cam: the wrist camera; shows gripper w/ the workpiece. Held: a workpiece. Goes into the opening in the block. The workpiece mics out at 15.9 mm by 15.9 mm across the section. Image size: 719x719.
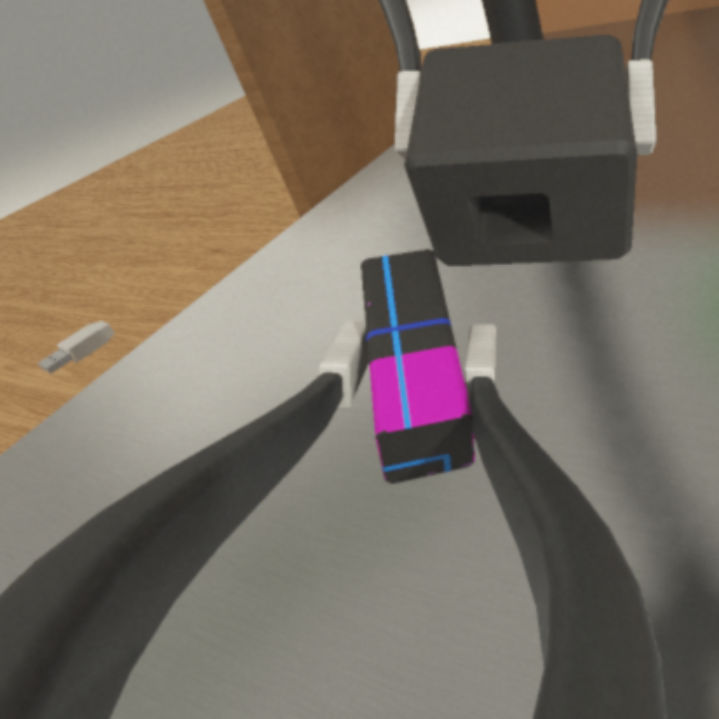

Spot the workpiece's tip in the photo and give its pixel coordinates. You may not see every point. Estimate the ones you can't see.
(401, 279)
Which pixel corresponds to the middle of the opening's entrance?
(511, 220)
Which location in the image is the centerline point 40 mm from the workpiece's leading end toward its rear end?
(426, 438)
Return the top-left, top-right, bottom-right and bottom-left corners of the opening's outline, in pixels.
(465, 197), (548, 192), (553, 242), (478, 246)
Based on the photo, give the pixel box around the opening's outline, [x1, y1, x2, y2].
[465, 192, 553, 246]
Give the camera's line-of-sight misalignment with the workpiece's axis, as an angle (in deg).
42.9°
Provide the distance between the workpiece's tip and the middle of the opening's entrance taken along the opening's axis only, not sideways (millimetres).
6.6 mm
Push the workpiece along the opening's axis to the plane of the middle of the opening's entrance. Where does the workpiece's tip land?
(404, 255)
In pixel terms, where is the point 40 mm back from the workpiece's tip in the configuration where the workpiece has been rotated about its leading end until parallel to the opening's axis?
(370, 467)
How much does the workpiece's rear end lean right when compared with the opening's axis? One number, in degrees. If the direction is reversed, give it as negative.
13.5
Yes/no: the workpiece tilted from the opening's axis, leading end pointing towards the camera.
no
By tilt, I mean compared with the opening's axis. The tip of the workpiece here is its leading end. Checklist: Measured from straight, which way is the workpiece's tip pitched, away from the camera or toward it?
The tip is pitched 14.8° away from the camera.
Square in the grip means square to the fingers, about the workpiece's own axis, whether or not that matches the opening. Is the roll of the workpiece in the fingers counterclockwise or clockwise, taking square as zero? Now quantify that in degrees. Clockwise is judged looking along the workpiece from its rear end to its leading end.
counterclockwise, 1.6°
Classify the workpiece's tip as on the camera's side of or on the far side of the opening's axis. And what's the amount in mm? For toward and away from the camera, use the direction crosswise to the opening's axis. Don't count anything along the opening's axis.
far side, 16.1 mm
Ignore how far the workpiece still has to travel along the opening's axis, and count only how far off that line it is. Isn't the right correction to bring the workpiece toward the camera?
Yes
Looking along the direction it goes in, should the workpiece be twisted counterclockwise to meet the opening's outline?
Yes.
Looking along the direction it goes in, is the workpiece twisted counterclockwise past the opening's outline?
No.
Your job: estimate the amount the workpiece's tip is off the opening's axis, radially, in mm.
27.4 mm
